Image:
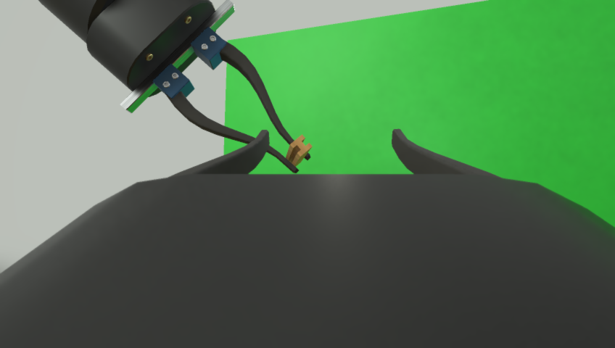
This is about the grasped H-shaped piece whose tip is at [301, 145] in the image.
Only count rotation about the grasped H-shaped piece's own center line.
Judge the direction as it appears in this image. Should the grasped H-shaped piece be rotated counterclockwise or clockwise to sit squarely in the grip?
Counterclockwise
